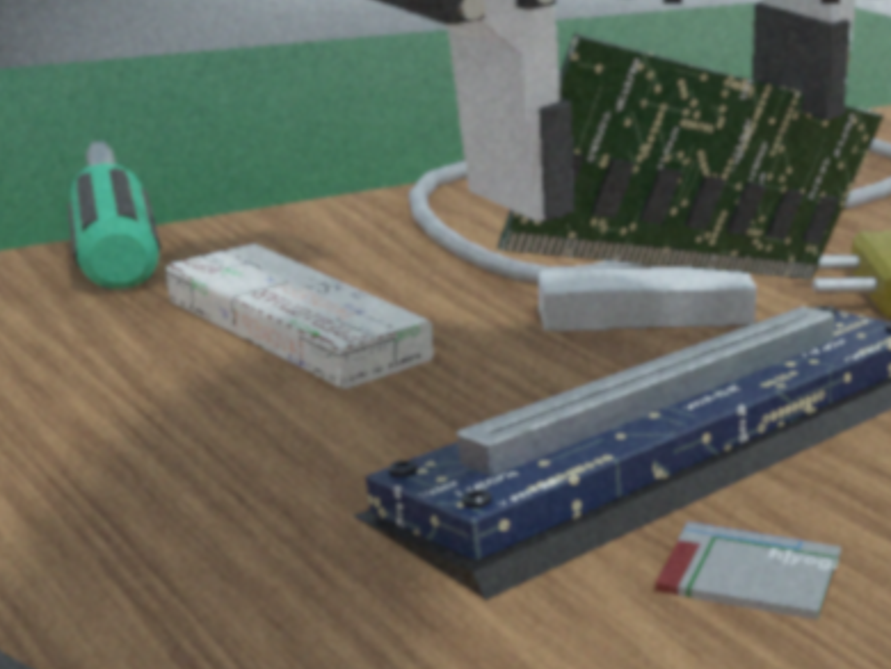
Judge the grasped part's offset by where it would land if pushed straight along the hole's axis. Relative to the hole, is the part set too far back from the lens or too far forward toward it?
Too far forward toward the lens, 3.2 mm.
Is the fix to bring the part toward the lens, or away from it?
Away from the lens, 3.2 mm.
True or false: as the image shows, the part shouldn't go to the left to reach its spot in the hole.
False
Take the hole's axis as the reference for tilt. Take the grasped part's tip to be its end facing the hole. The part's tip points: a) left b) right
a
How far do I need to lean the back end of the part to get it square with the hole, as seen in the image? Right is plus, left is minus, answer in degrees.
-24°
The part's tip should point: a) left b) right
b
